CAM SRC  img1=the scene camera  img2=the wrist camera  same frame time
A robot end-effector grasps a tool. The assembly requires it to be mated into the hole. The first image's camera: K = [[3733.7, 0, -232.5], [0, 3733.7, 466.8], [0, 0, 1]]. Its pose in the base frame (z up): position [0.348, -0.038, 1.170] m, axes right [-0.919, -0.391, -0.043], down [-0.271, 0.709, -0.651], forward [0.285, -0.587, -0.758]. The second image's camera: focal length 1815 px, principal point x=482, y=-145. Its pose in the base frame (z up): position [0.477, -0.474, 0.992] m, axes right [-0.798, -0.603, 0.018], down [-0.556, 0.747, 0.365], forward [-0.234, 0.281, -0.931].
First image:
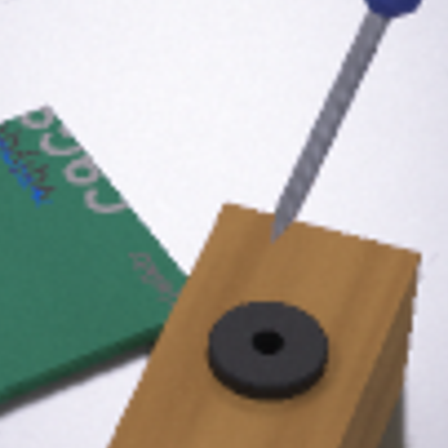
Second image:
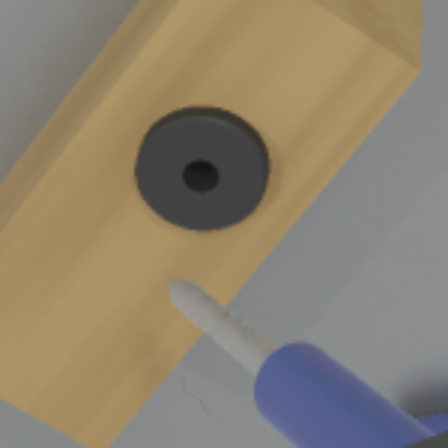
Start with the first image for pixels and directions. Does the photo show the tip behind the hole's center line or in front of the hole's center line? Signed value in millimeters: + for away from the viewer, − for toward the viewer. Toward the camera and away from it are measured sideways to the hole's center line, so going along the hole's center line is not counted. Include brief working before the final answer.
The first image: tip at x=272, y=241, hole at x=268, y=342
The second image: tip at x=169, y=281, hole at x=201, y=176
Let g be the gap along the axis, d the offset away from the first image's camera, and s the offset to the right in the first image
s ≈ -0.5 mm
In the first image it looks 12.9 mm out along the axis: 0.68 g + 0.74 d = 12.9
In the second image it looks 11.7 mm out along the axis: 0.53 g - 0.84 d + 0.12 s = 11.7
Solving: g = 20.3 mm, d = -1.2 mm
Answer: -1.2
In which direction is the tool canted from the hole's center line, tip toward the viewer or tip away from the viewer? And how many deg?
Toward, 26°
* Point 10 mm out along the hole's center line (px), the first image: x=272, y=290
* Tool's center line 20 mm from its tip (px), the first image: x=337, y=103
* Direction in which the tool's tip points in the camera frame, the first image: [-0.35, 0.84, 0.42]
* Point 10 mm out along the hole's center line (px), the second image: x=189, y=222
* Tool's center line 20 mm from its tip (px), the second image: x=235, y=336
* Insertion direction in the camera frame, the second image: [-0.02, -0.37, 0.93]
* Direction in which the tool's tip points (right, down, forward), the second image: [-0.48, -0.07, 0.88]
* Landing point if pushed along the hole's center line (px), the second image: x=193, y=182
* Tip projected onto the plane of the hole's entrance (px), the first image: x=263, y=348
